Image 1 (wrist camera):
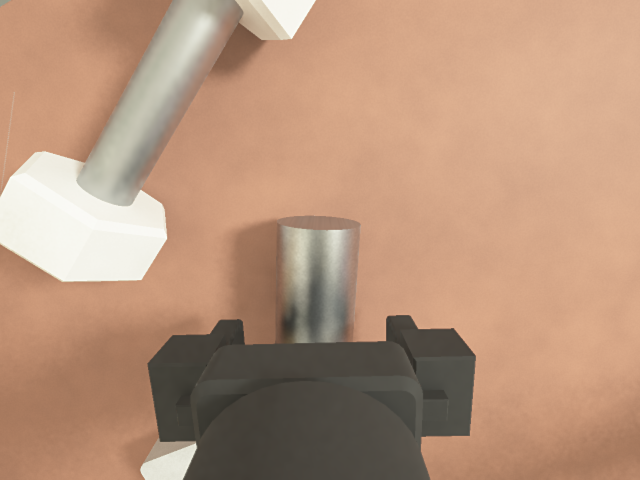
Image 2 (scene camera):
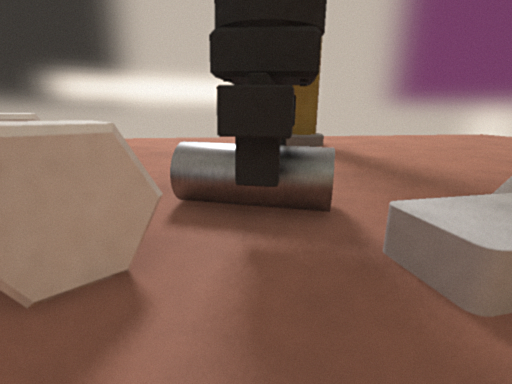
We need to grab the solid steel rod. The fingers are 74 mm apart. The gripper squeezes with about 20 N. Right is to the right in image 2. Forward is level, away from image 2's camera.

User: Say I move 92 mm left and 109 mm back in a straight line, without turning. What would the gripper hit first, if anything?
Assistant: The solid steel rod
